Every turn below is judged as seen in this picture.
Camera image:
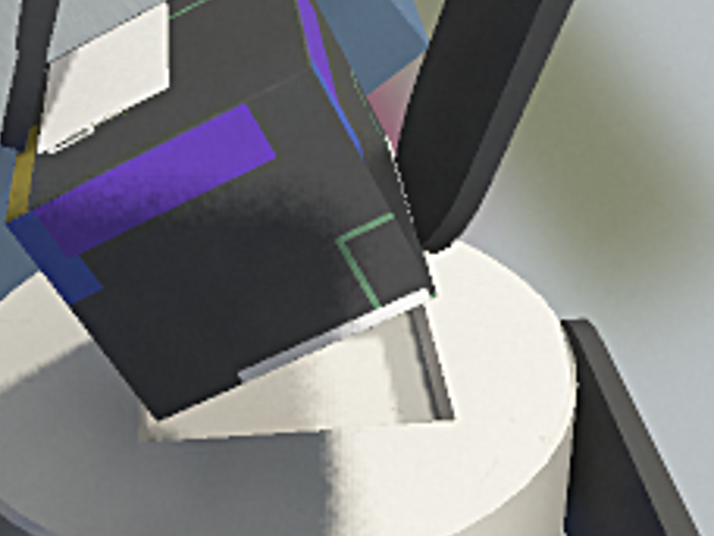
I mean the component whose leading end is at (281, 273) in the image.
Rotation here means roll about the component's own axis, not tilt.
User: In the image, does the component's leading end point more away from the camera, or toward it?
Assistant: Away
